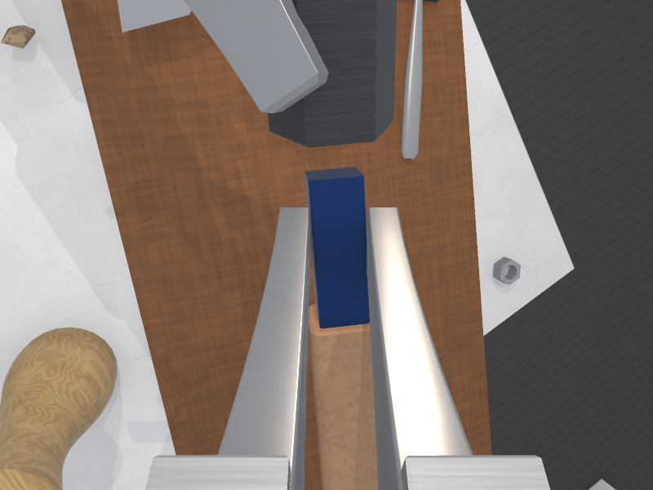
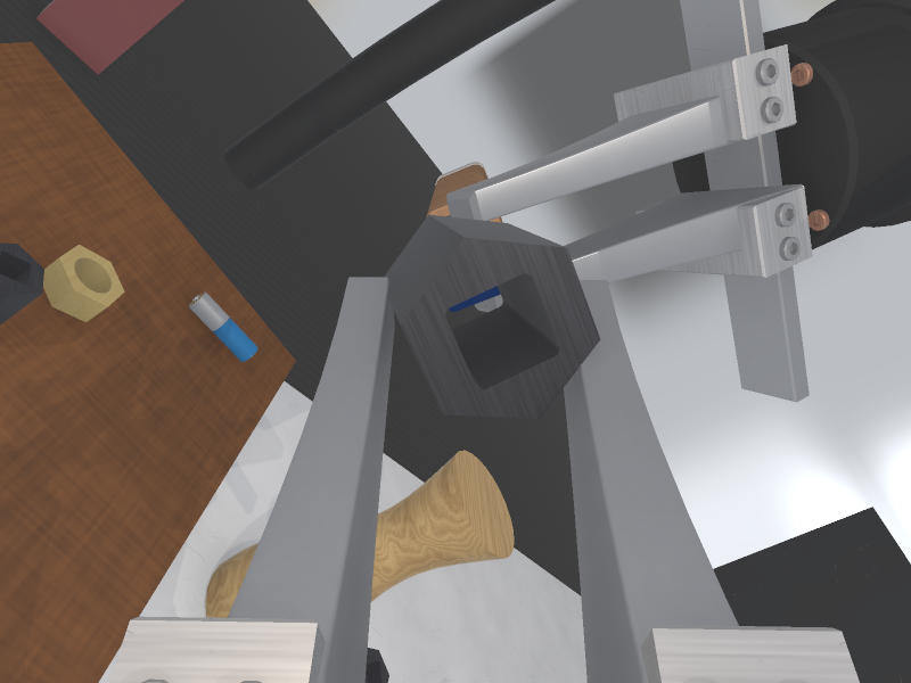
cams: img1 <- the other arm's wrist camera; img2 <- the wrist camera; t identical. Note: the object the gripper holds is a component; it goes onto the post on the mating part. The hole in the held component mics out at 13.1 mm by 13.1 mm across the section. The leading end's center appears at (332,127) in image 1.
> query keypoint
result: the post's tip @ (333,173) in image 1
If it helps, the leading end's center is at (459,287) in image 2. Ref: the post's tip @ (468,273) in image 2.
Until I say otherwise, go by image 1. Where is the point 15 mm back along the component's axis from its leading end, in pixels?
(329,58)
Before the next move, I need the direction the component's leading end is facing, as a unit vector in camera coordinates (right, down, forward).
[0.04, 0.85, 0.52]
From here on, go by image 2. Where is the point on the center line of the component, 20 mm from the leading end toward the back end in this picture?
(484,313)
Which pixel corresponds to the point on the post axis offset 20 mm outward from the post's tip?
(468,303)
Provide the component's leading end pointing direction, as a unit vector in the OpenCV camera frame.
[-0.19, -0.28, 0.94]
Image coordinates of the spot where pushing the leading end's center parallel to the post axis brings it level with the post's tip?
(460,273)
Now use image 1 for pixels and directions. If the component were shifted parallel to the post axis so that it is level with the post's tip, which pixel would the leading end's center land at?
(335,172)
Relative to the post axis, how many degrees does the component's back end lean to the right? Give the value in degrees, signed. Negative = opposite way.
1.0
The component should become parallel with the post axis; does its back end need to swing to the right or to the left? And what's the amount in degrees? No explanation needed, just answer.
1.0° left
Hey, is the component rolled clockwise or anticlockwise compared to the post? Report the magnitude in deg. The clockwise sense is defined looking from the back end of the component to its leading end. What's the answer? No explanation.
0.6° anticlockwise
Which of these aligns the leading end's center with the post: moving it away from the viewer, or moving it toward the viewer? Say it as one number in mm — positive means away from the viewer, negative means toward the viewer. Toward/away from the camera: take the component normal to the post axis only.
-1.5
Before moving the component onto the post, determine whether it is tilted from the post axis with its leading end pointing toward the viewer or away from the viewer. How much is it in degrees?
12.3° away
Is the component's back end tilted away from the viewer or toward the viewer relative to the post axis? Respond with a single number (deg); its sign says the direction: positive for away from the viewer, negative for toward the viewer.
-12.3
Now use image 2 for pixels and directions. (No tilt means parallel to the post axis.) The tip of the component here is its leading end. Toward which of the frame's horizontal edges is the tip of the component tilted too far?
Toward the bottom edge
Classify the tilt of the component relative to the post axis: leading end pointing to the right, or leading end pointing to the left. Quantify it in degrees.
11.6° left
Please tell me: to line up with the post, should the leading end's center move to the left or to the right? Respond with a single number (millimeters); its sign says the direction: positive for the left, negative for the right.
-1.6
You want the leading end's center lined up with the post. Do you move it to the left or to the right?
Right
